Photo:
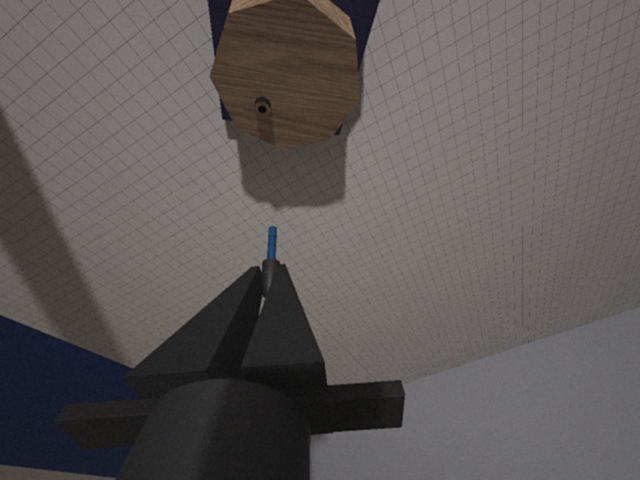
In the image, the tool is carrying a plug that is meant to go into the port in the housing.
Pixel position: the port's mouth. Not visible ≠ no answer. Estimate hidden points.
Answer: [262, 109]
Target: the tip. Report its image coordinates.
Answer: [272, 227]
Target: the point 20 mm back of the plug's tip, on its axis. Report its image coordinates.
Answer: [271, 250]
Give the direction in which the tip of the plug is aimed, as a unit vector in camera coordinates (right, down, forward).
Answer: [-0.06, -0.83, 0.55]
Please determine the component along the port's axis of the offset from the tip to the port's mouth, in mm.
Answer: 77
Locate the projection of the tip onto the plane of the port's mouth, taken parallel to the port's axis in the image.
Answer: [275, 157]
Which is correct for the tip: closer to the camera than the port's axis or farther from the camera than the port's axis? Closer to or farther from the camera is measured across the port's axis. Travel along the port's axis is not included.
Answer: farther
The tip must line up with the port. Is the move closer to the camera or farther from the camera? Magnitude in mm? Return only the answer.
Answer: 44 mm closer
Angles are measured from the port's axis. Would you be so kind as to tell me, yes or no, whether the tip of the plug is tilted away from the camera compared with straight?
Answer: Yes
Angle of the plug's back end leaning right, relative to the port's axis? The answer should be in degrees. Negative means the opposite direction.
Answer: 0
